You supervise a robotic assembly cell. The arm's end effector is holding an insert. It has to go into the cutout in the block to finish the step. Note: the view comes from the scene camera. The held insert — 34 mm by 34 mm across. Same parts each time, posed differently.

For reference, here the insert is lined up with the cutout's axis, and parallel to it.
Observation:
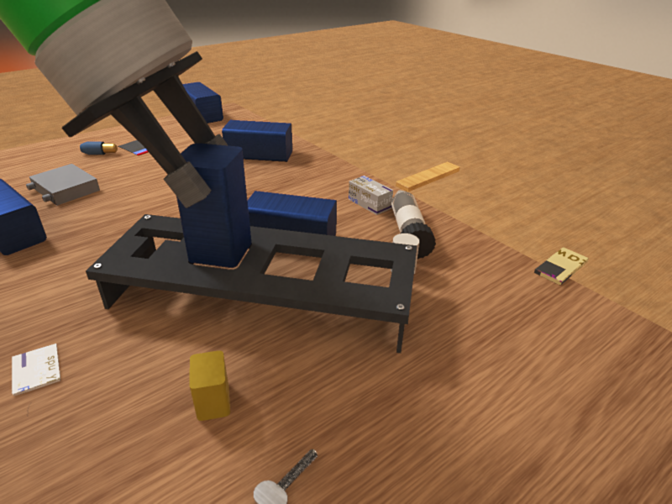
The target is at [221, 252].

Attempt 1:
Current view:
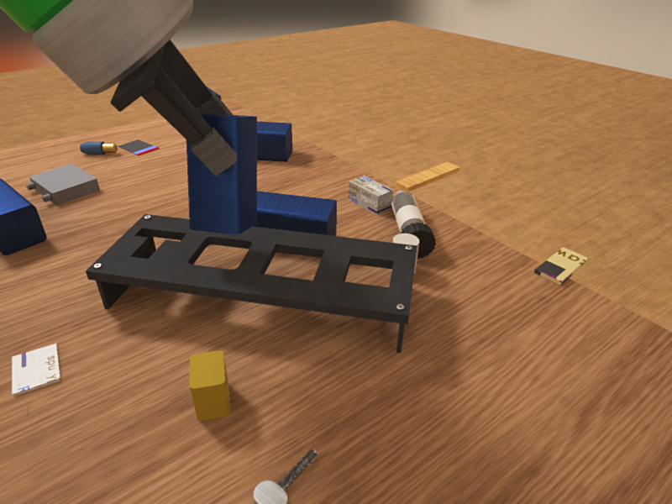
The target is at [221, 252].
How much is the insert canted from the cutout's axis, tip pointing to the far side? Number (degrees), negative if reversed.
-16

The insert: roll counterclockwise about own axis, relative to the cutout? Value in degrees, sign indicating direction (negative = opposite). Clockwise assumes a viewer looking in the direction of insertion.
-1

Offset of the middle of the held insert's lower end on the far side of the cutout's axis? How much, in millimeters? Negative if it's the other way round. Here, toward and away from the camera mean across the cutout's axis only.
-4.4
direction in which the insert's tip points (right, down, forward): [-0.05, 0.96, 0.29]

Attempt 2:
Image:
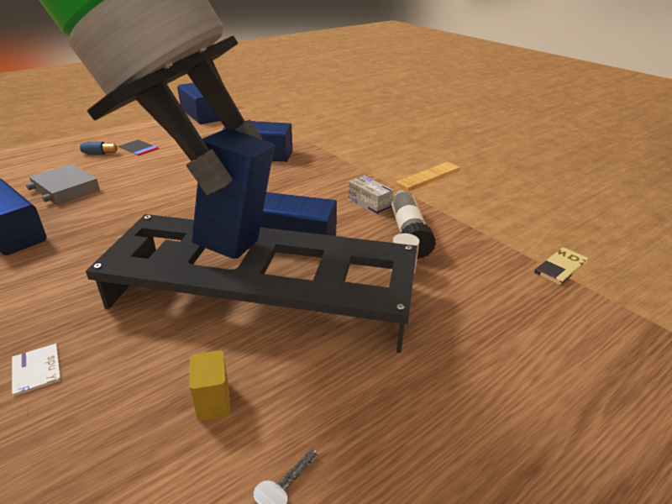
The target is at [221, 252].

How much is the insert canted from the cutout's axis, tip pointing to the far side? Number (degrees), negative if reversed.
0

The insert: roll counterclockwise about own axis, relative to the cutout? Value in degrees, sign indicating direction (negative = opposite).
-8
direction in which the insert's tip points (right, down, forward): [-0.23, 0.84, 0.50]

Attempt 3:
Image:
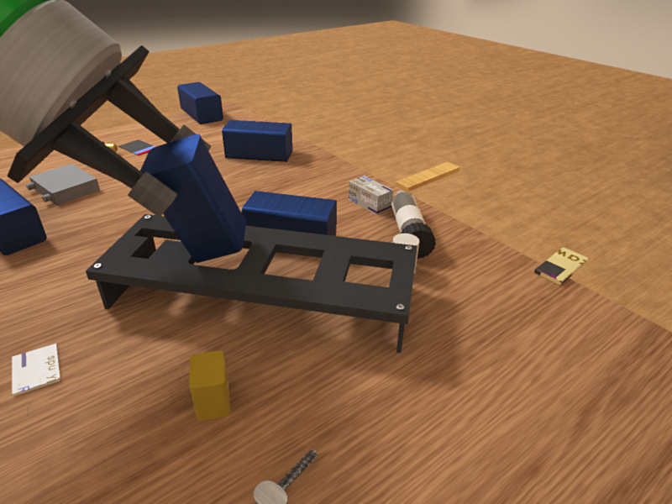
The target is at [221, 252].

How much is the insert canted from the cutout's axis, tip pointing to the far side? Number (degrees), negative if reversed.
3

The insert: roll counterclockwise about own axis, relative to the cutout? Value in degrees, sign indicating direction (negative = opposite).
13

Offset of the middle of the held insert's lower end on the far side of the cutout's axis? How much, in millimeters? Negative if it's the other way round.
1.9
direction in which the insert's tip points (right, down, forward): [0.28, 0.71, 0.64]

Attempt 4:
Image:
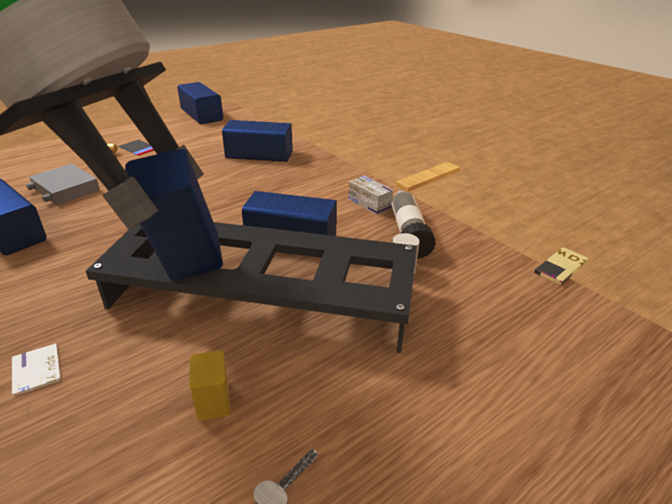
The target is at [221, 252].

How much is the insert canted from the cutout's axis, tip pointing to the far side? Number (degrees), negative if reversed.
14

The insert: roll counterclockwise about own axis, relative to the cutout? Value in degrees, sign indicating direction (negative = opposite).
27

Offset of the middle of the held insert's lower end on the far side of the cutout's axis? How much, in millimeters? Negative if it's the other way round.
-9.9
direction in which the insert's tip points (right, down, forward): [0.07, 0.64, 0.77]

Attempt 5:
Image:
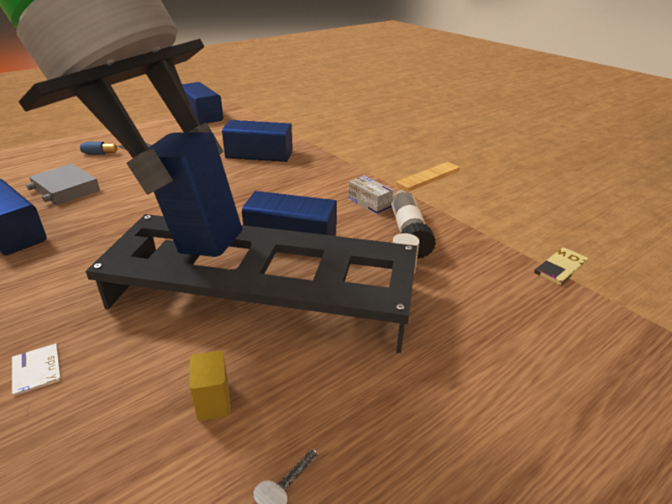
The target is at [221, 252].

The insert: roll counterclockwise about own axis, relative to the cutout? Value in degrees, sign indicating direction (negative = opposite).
-9

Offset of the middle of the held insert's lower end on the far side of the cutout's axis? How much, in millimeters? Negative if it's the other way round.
2.6
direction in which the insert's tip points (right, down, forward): [0.15, 0.81, 0.57]

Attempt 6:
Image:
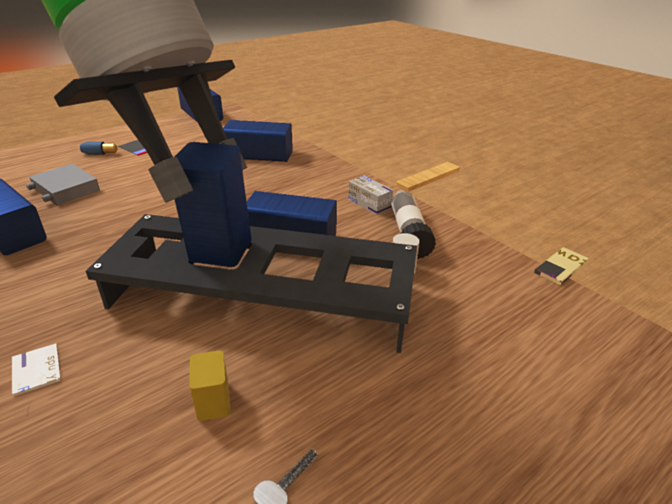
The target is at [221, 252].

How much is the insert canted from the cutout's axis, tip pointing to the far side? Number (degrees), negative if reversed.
3

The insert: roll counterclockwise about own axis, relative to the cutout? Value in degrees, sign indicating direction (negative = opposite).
0

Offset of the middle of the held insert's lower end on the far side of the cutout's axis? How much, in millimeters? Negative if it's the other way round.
-0.2
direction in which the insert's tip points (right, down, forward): [0.00, 0.79, 0.61]

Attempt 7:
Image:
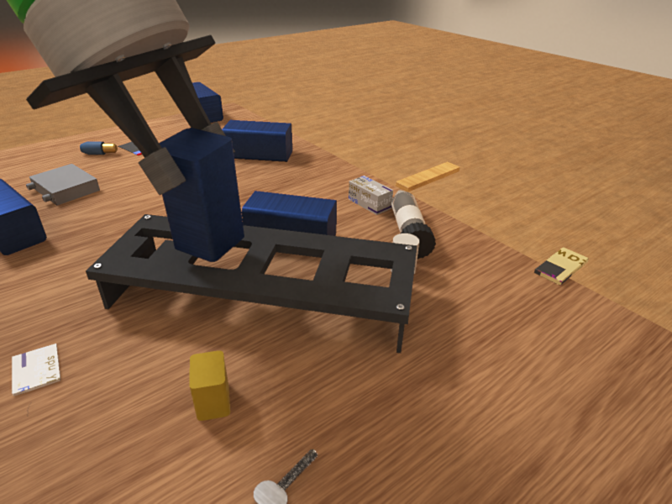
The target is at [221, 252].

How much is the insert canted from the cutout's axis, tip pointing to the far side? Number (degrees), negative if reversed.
3

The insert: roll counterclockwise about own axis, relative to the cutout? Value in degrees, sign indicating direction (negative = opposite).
-16

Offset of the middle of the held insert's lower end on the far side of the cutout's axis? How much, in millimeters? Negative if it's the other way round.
-5.0
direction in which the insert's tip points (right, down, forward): [0.00, 0.79, 0.61]
